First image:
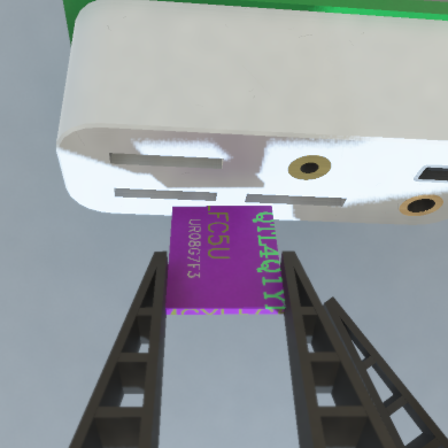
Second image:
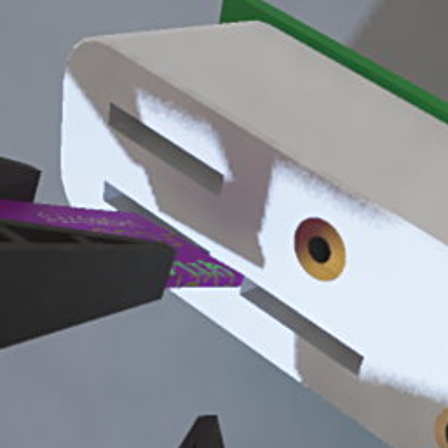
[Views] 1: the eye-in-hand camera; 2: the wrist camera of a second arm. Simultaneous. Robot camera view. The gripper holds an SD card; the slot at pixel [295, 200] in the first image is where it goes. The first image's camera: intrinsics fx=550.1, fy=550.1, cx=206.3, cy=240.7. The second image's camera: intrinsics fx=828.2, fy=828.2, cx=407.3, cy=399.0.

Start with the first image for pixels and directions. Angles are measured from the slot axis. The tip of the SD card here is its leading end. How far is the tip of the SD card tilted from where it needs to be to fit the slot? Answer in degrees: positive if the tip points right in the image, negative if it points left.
-2.1°
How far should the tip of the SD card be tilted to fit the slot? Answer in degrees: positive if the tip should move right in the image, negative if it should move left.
+2.1°
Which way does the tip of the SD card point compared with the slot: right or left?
Left
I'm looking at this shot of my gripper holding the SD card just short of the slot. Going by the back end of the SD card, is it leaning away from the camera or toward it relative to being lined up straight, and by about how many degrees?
Toward the camera, 18.9°
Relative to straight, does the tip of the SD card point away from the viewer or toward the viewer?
away
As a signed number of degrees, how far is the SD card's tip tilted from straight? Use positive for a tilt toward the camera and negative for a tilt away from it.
-18.9°
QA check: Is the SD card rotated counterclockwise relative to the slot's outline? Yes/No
Yes
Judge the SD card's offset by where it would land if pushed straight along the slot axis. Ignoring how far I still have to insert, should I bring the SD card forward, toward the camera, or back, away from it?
I should bring it back.
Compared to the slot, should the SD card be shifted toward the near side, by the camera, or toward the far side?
Toward the far side, 9.0 mm.
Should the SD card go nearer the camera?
No
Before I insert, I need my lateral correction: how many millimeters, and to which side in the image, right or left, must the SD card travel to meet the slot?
18.4 mm, right
